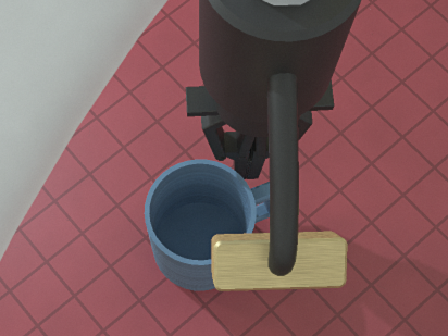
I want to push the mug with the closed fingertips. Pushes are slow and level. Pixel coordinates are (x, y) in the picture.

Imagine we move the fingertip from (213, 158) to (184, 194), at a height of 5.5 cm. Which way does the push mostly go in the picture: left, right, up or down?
down

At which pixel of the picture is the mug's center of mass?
(207, 229)

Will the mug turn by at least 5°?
Yes.
